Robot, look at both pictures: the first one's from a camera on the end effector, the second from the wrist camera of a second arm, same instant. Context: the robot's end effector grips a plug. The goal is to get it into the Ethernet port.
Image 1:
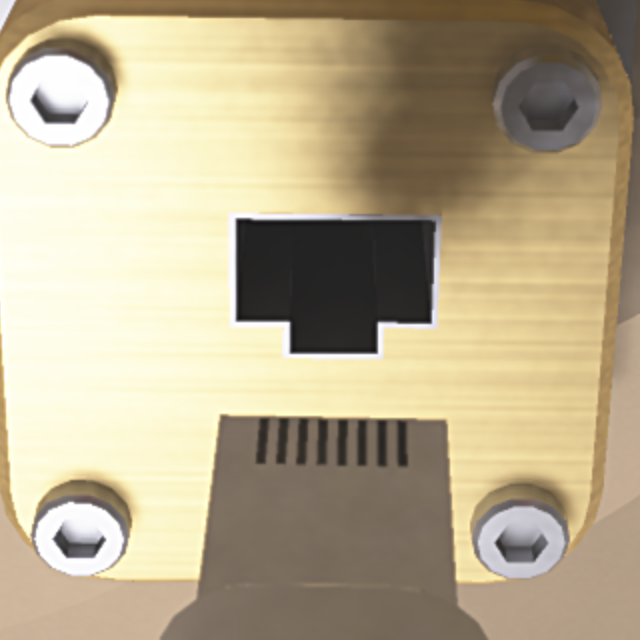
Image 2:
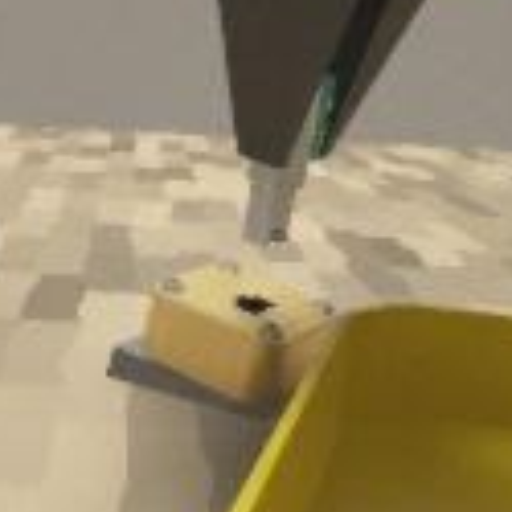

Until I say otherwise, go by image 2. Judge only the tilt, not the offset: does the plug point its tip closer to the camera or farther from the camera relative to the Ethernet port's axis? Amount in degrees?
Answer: Closer, 3 deg

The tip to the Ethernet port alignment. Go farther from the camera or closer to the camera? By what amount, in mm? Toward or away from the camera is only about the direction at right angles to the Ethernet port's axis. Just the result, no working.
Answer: Closer, 0.9 mm

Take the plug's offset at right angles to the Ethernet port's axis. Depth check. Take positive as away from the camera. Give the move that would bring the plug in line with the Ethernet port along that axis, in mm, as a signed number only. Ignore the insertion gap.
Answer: -0.9

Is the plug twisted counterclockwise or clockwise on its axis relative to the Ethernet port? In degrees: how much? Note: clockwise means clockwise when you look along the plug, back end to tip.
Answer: 0 deg

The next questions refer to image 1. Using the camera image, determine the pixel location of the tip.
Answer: (332, 464)

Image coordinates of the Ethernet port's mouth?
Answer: (334, 271)

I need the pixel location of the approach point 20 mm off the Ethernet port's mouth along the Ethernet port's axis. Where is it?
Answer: (334, 463)

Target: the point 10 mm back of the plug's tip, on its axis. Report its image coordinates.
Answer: (327, 606)

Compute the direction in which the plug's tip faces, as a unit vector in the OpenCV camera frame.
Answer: [0.01, -0.45, 0.90]

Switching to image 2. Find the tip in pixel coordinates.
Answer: (265, 240)

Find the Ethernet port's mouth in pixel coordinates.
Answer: (255, 305)

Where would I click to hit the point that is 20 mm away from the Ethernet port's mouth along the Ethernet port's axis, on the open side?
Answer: (273, 234)

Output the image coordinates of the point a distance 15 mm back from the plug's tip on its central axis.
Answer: (274, 184)

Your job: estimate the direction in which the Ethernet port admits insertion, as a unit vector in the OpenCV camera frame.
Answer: [-0.23, 0.93, 0.29]

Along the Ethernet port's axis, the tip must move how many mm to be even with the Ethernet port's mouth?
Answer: 17.5 mm

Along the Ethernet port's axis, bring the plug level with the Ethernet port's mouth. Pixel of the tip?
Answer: (249, 302)

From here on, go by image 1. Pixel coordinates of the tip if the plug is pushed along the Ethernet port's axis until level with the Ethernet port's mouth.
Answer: (332, 297)

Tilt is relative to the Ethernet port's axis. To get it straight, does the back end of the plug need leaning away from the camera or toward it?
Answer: Toward the camera

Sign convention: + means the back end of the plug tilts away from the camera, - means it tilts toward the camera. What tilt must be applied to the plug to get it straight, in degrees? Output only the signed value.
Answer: -5
